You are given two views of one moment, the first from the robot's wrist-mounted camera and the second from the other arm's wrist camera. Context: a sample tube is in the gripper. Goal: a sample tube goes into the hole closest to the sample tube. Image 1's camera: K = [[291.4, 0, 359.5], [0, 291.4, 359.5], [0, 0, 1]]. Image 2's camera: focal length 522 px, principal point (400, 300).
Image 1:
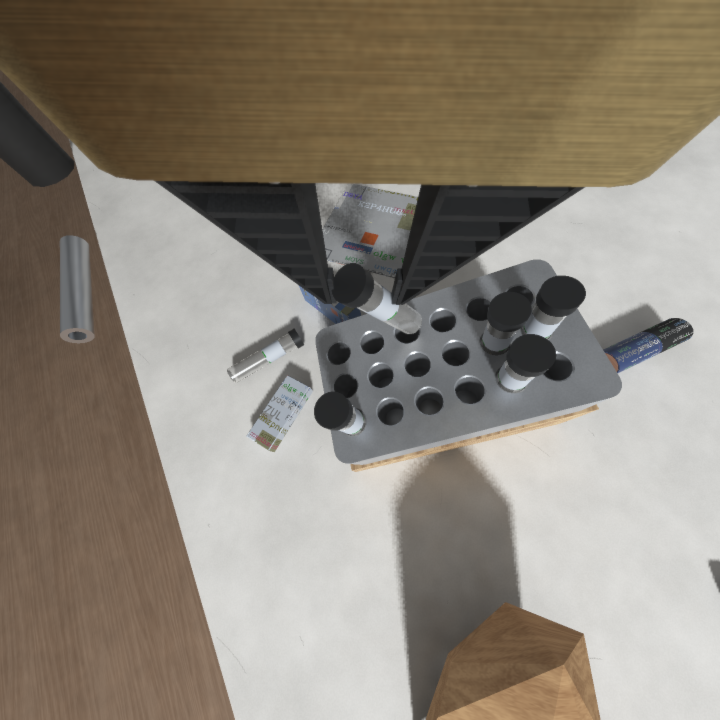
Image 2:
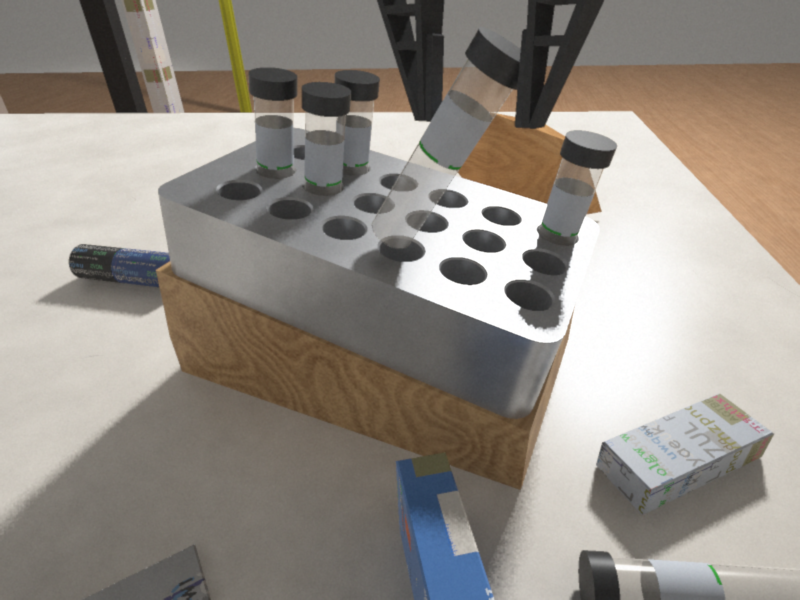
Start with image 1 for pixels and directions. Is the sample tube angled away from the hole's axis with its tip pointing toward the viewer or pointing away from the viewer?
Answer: away
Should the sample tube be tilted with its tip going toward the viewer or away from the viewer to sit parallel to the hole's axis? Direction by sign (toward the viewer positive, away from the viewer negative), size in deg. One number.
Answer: 8
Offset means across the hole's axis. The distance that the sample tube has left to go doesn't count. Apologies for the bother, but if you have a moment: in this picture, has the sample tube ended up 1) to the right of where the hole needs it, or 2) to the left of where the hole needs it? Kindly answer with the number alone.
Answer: 1
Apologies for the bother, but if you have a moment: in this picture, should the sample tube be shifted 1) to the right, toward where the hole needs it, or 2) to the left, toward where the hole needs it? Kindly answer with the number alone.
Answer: 2
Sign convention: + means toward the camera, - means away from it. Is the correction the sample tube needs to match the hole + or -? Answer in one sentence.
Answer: The correction is +.
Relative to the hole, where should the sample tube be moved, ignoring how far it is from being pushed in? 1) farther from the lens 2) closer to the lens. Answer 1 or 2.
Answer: 2
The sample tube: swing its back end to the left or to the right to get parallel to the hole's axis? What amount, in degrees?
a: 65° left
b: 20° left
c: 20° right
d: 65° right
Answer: c
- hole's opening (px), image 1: (406, 331)
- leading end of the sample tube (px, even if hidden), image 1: (411, 322)
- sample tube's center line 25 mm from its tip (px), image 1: (393, 311)
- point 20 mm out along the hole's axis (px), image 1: (403, 316)
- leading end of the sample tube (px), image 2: (389, 234)
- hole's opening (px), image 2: (401, 248)
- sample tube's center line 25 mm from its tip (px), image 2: (426, 177)
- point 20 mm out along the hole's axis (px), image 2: (409, 196)
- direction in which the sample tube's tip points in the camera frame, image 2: [-0.47, 0.65, 0.60]
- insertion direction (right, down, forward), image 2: [-0.12, 0.78, 0.61]
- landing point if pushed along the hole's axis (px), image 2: (388, 247)
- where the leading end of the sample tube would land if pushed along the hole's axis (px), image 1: (411, 326)
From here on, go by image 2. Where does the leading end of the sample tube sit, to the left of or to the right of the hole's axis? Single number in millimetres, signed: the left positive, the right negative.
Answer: 5
